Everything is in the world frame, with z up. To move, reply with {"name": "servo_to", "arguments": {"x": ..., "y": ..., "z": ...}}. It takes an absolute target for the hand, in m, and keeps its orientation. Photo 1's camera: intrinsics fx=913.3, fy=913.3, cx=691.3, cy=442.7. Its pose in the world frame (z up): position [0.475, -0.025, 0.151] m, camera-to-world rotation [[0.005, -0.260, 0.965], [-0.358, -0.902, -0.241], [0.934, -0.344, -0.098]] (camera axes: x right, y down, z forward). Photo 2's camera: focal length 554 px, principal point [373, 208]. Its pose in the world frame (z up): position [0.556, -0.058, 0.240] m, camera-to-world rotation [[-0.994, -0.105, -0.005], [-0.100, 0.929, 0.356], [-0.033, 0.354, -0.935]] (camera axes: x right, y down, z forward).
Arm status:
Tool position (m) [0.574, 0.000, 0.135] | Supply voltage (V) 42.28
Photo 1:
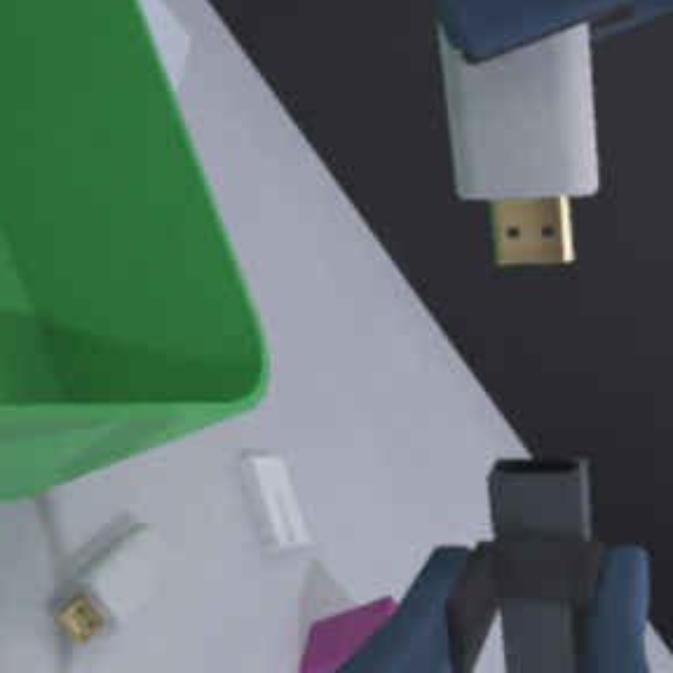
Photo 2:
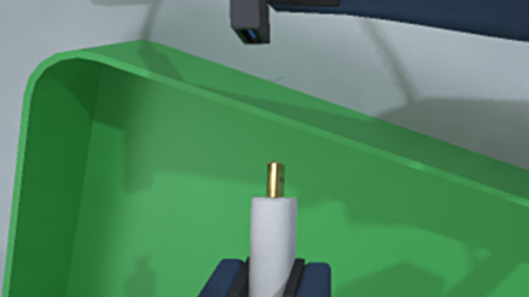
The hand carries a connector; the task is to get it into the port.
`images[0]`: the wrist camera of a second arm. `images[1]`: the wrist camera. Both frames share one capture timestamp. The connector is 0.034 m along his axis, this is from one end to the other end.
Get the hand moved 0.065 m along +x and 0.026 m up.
{"name": "servo_to", "arguments": {"x": 0.639, "y": 0.000, "z": 0.161}}
